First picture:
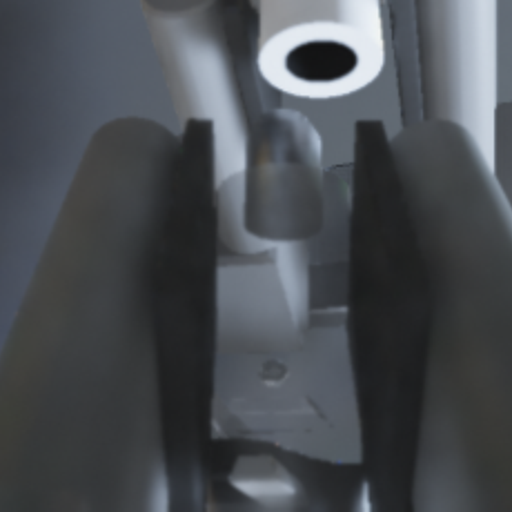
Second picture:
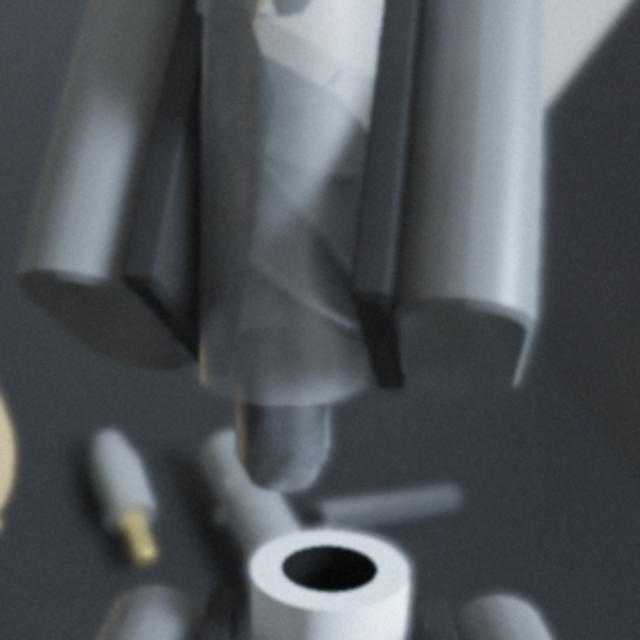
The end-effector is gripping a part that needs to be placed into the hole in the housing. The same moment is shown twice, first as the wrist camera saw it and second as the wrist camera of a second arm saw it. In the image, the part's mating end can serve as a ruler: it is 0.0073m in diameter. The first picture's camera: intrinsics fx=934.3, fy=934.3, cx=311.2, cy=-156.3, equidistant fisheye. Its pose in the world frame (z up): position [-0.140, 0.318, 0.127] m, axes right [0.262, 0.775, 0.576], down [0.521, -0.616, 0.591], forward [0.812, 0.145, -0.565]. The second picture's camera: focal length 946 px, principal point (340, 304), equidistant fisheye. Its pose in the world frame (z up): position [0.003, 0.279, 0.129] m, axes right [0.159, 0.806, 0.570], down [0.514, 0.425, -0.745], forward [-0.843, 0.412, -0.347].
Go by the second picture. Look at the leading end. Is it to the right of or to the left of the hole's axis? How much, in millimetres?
4.1 mm left
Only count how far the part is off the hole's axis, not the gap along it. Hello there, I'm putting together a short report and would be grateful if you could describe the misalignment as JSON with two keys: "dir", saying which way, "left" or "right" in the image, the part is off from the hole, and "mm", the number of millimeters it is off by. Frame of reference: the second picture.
{"dir": "left", "mm": 4.1}
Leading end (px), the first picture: (282, 122)
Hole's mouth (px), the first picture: (321, 61)
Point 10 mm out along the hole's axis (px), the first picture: (324, 142)
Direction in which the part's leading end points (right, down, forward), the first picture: [-0.03, -0.64, 0.77]
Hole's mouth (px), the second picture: (329, 567)
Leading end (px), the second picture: (281, 478)
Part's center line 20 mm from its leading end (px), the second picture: (286, 228)
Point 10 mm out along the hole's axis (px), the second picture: (334, 457)
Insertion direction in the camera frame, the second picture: [-0.04, 0.97, 0.25]
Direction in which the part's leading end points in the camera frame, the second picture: [-0.04, 0.97, 0.24]
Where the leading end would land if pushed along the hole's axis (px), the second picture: (279, 562)
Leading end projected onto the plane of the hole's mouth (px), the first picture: (281, 62)
